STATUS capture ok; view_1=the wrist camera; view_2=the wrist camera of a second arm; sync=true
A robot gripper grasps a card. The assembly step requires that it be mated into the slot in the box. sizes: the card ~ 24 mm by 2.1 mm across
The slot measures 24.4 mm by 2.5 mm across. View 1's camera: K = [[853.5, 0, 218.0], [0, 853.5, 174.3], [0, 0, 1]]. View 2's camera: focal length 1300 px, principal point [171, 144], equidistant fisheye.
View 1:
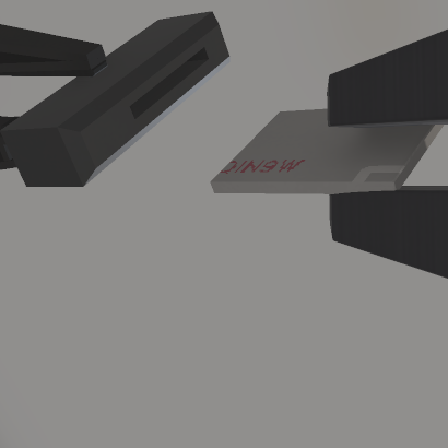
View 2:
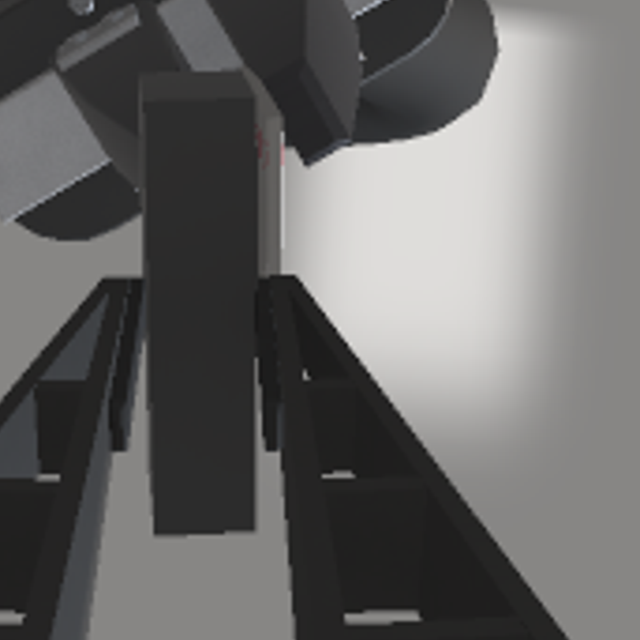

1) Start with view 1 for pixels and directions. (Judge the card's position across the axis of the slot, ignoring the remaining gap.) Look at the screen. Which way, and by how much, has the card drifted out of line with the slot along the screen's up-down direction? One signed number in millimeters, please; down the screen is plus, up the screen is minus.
+13 mm
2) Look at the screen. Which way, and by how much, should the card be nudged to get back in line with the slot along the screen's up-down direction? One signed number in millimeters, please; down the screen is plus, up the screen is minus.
-13 mm
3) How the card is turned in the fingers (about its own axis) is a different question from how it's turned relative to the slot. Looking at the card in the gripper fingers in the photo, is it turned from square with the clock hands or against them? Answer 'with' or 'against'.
against
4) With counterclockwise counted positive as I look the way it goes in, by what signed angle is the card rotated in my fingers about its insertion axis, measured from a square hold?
29.8°
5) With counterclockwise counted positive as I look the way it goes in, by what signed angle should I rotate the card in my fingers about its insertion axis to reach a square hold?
-29.8°
